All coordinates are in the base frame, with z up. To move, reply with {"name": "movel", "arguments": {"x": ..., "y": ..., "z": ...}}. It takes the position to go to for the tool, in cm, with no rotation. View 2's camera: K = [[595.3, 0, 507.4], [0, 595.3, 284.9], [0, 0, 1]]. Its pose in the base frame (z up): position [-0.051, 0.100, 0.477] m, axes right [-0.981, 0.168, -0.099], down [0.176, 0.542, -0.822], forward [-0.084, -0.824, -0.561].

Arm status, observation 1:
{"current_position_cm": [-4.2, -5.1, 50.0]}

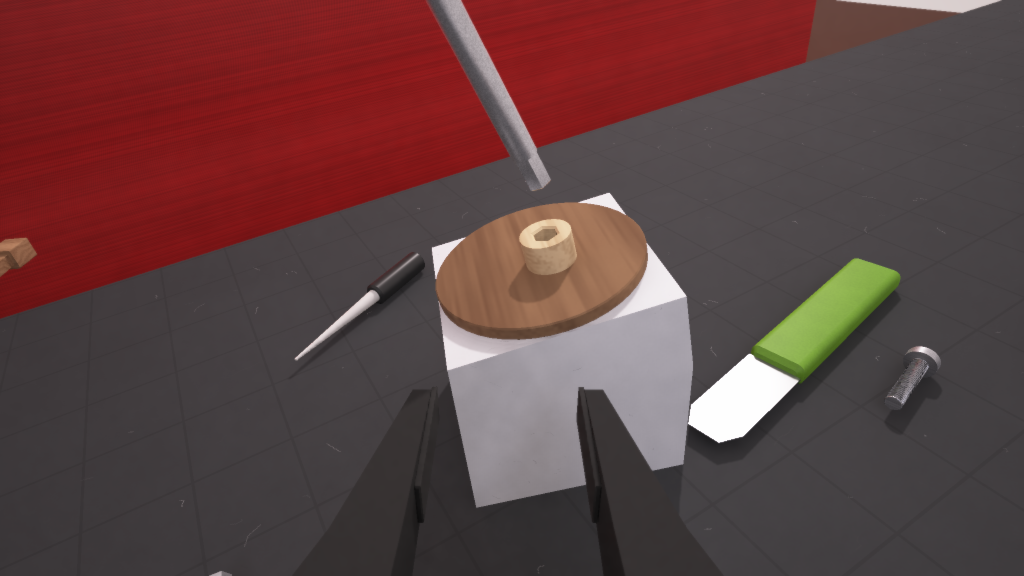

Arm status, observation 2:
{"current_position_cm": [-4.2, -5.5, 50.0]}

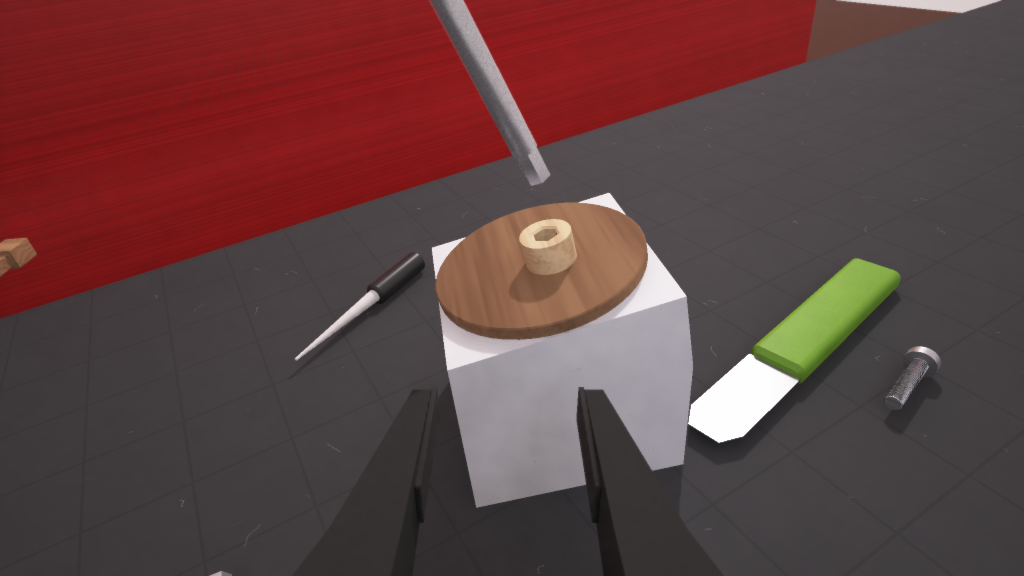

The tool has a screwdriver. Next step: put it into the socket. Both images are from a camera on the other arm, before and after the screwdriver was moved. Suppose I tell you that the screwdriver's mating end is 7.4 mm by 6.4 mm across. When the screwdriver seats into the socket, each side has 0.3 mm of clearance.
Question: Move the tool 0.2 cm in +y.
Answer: {"name": "movel", "arguments": {"x": -4.2, "y": -5.3, "z": 50.0}}

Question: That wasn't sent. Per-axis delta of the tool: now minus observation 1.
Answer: [0.0, -0.4, 0.0]

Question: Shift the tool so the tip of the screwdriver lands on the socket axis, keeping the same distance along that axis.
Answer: {"name": "movel", "arguments": {"x": -4.0, "y": -5.5, "z": 50.0}}
